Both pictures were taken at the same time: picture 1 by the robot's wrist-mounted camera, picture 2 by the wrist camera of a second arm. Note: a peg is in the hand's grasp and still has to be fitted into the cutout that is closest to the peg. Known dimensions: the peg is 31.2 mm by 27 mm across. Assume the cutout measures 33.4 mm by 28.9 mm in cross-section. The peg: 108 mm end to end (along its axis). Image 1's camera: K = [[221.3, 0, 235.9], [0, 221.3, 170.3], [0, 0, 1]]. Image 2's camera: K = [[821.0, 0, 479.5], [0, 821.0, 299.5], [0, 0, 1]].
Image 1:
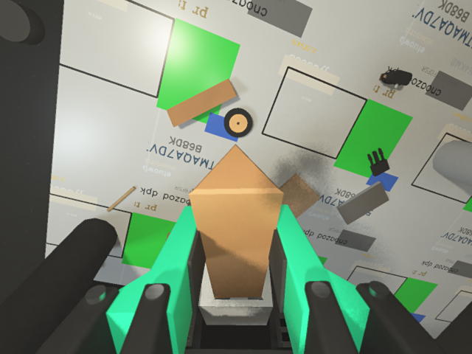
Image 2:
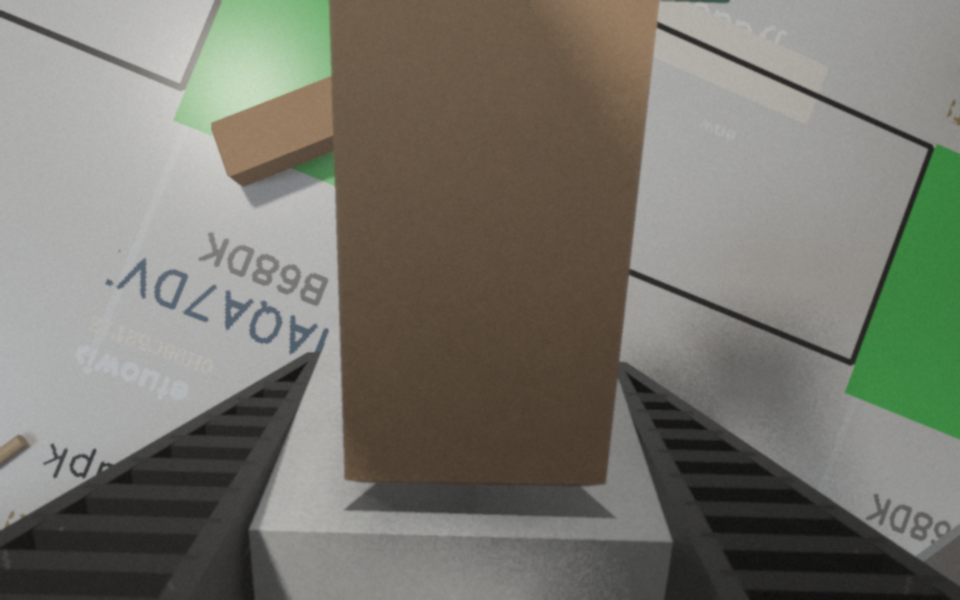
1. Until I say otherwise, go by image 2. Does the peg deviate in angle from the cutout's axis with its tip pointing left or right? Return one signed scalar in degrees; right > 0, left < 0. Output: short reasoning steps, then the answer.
Tip at (474, 449)
50 mm back along its center line: (489, 48)
If it were straight, that would be at (489, 48)
The difference has a component of 0.0 px left
At about 9.37 px/mm, that's 0.0 / 9.37 = 0.0 mm
Its back end leans asin(0.0 / 50) = 0° that way
So: 0
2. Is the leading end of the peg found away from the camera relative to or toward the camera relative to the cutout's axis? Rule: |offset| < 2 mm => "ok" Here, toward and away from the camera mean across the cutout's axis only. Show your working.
Image 2: tip at (474, 449), cutout at (480, 469)
Image 1: tip at (237, 283), cutout at (238, 284)
Let g be the gap along the axis, d the offset away from image 2's camera, and s the offset to the right in image 2
s ≈ -0.9 mm
In image 2 it looks 2.5 mm out along the axis: 0.83 g + 0.56 d = 2.5
In image 1 it looks 0.5 mm out along the axis: 0.32 g + 0.95 d - 0.02 s = 0.5
Solving: g = 3.5 mm, d = -0.7 mm
So: ok
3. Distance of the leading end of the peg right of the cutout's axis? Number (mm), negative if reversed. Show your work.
Tip at (474, 449), cutout at (480, 469)
Gap along the axis ≈ 3.4 mm
Pushed straight in, it lands at (473, 471)
Its miss has a component of 6.5 px left
Scale that way ≈ 7.59 px/mm
Offset = 6.5 / 7.59 = 0.9 mm
So: -0.9
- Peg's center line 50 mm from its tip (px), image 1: (237, 249)
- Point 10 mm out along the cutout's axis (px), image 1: (238, 279)
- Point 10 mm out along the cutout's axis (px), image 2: (482, 402)
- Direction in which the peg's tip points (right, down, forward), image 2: [-0.04, 0.92, 0.38]
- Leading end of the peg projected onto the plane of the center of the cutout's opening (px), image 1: (237, 285)
